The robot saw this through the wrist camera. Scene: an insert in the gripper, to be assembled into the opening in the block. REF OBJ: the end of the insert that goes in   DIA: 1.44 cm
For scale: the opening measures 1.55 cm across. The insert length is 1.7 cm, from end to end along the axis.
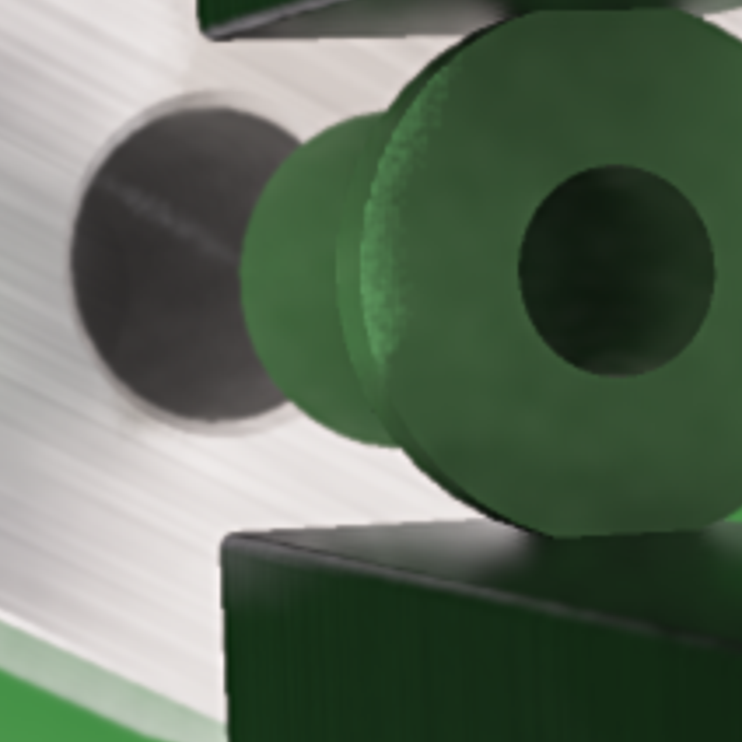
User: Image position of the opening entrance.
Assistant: x=224, y=263
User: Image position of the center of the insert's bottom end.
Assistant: x=401, y=279
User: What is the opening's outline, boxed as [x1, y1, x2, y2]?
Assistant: [76, 104, 366, 422]
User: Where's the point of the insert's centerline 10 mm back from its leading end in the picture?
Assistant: x=518, y=274
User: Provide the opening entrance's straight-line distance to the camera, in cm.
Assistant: 12.4 cm
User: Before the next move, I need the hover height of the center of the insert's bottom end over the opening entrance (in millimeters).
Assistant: 16
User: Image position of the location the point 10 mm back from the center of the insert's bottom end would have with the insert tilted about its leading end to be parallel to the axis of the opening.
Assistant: x=542, y=267
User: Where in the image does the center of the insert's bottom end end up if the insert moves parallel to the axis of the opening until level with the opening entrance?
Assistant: x=223, y=294
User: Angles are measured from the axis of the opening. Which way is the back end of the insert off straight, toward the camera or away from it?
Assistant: Toward the camera, by 6°.
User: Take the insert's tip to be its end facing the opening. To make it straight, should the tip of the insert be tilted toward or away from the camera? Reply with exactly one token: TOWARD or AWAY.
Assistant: TOWARD
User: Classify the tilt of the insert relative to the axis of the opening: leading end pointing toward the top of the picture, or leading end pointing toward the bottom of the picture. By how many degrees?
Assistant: 1 degree up
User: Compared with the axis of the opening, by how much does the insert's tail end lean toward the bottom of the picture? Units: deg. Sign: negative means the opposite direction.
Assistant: +1
